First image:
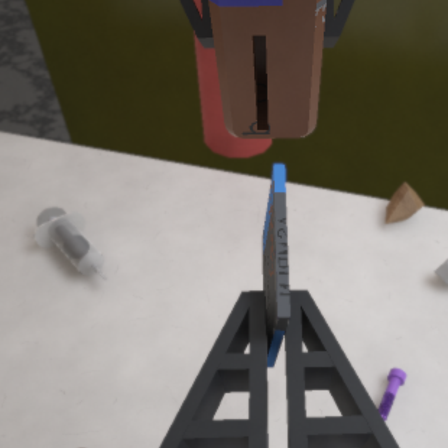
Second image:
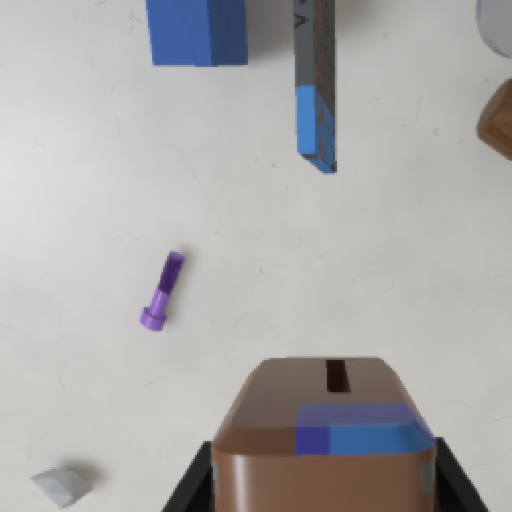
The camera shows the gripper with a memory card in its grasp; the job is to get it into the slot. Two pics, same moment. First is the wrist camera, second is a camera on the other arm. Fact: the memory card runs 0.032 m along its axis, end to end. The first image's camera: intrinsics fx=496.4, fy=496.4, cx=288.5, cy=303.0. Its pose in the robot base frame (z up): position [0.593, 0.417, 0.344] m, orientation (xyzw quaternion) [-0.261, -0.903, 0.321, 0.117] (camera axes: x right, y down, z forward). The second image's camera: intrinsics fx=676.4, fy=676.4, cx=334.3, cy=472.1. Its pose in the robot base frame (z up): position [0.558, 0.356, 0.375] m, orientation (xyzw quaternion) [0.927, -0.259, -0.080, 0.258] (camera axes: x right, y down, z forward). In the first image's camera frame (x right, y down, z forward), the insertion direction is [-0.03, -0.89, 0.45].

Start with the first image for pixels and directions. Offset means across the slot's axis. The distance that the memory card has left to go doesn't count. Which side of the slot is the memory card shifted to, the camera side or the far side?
The far side, 7.0 mm.
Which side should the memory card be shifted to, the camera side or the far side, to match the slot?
The camera side, 7.0 mm.
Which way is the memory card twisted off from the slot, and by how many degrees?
Clockwise, 7°
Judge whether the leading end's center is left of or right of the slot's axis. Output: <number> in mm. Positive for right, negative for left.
2.0
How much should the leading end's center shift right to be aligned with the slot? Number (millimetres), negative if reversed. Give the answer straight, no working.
-2.0
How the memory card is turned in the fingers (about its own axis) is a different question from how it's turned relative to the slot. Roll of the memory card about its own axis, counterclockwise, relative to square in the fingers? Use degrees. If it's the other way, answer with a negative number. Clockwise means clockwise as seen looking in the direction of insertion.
-7
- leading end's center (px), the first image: (272, 203)
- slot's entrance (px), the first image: (261, 87)
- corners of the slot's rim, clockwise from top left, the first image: (252, 35), (265, 35), (268, 129), (257, 129)
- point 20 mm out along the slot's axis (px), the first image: (261, 155)
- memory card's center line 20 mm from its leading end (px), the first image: (274, 287)
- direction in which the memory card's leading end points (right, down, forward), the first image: [-0.03, -0.89, 0.45]
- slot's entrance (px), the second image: (336, 374)
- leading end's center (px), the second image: (319, 165)
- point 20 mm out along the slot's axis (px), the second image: (335, 215)
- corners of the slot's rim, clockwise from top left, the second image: (326, 360), (343, 359), (350, 392), (327, 393)
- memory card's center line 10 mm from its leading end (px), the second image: (317, 79)
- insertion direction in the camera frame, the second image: [0.01, 0.95, 0.32]
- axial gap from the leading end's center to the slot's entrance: 26.6 mm
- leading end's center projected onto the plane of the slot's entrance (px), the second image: (322, 366)
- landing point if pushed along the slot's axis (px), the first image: (270, 112)
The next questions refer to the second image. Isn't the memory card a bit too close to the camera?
No
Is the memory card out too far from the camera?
Yes
